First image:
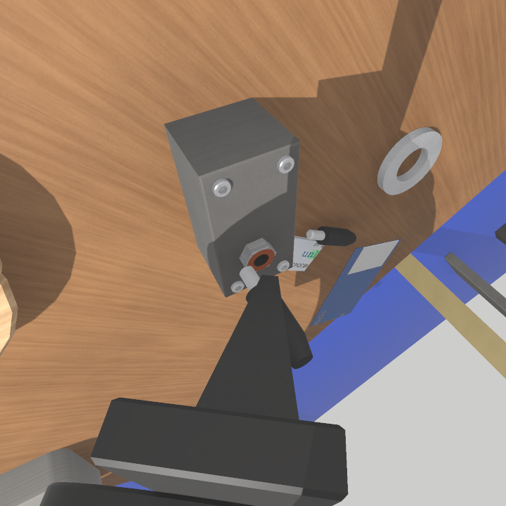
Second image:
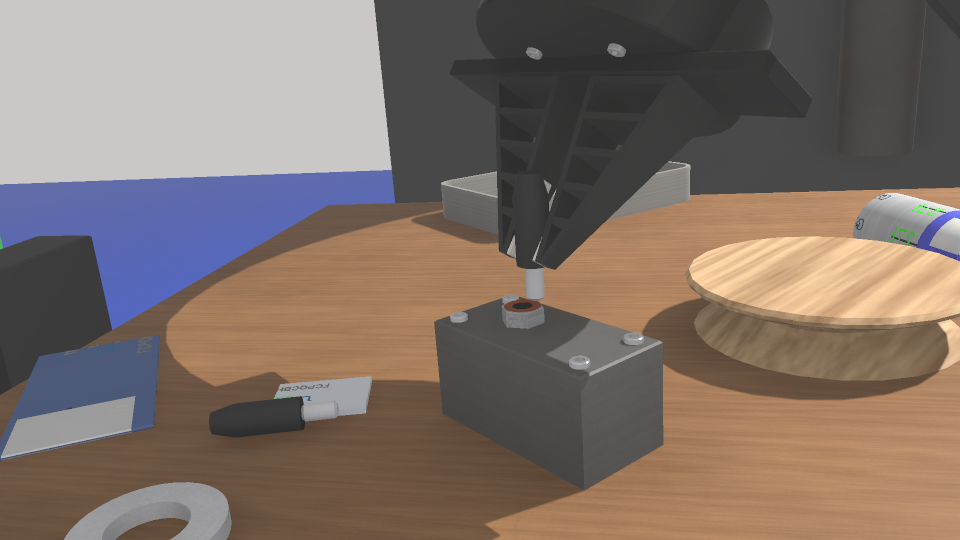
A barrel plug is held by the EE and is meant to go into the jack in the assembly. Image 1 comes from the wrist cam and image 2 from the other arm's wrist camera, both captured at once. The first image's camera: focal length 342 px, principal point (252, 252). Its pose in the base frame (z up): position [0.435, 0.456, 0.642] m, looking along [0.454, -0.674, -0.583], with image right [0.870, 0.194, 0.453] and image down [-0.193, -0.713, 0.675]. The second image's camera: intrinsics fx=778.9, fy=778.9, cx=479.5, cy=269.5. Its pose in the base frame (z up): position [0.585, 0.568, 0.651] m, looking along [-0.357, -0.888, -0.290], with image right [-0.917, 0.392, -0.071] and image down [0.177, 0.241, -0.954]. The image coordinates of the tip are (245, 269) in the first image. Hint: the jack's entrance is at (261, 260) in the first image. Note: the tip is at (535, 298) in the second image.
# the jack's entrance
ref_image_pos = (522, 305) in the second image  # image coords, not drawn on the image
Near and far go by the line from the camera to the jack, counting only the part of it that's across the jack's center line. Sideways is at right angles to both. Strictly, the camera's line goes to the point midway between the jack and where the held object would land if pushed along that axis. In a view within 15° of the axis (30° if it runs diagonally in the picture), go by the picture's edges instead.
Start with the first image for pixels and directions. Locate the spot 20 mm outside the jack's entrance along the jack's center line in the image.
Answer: (289, 302)
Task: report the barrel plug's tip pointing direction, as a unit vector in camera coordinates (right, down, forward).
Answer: [-0.45, -0.67, 0.58]
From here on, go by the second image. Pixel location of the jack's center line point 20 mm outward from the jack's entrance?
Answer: (518, 240)
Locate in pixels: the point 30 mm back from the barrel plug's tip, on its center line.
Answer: (530, 201)
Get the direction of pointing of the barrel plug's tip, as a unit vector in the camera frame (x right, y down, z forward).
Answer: [0.07, 0.95, 0.29]
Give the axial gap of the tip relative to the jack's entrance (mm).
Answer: 0.1 mm
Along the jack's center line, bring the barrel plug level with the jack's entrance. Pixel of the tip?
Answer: (535, 299)
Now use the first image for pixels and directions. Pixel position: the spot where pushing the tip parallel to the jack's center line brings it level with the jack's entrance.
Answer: (245, 269)
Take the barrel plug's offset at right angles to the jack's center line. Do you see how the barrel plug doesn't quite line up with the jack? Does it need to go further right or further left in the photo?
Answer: It needs to go further right.
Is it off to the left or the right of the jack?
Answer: left
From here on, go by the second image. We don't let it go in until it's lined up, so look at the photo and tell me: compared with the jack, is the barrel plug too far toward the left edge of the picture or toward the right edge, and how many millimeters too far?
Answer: Toward the right edge, 4.1 mm
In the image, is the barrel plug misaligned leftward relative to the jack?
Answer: No
